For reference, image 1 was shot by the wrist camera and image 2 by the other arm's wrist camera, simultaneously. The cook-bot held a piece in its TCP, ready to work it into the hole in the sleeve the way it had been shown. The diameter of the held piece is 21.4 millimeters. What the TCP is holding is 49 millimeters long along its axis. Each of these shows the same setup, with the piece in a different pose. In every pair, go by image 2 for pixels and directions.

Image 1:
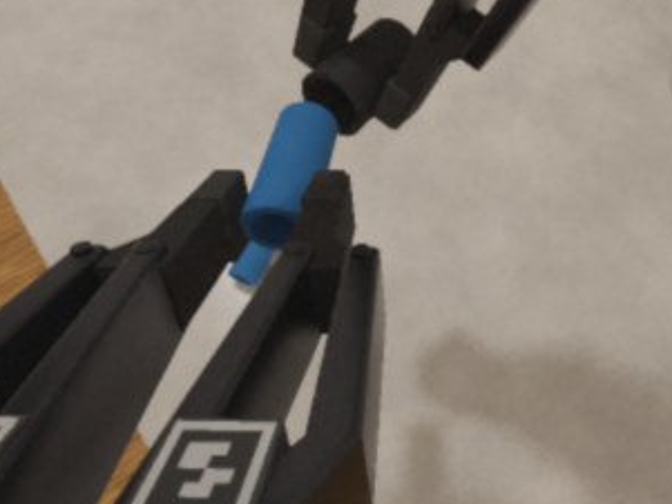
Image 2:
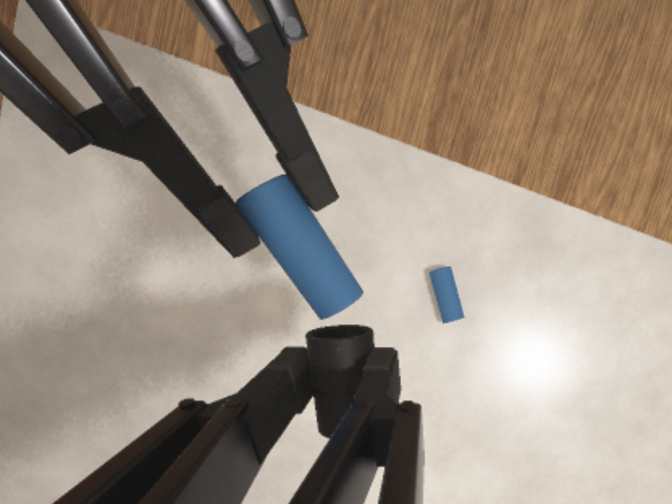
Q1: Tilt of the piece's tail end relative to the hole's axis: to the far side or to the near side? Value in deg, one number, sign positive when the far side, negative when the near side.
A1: -4
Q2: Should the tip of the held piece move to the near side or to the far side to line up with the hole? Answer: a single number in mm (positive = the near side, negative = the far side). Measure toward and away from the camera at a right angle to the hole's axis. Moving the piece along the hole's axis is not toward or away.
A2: +2.5
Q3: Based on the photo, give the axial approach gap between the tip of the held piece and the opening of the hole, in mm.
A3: 10.6

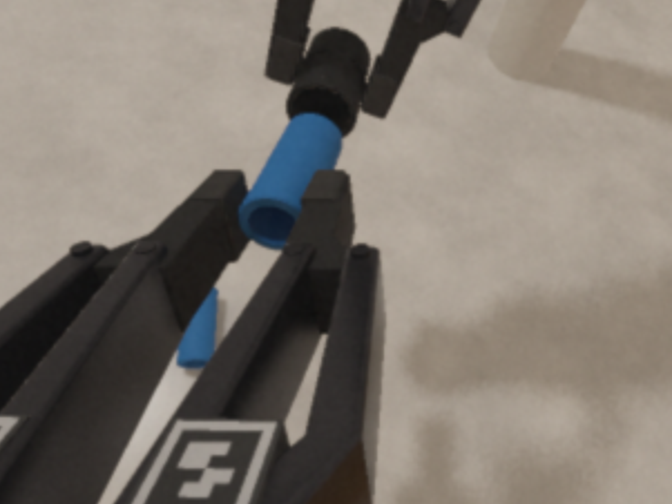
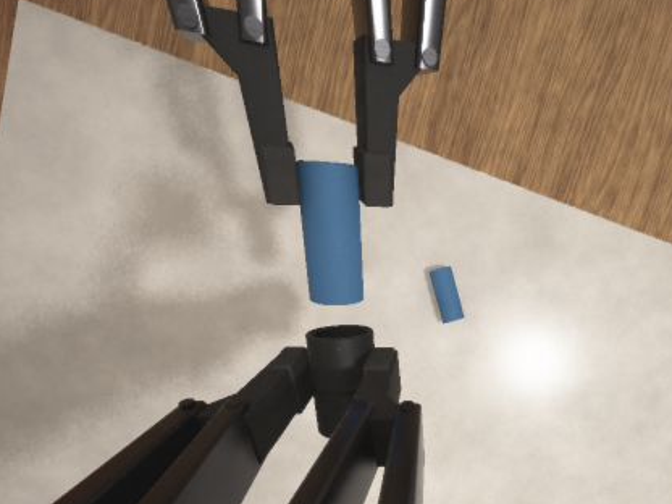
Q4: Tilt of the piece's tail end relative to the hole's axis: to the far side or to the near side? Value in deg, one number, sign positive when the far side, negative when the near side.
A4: -7
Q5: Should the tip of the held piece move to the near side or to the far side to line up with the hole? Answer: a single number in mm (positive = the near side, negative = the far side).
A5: +1.9
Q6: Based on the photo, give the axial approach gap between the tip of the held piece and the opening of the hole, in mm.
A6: 13.4
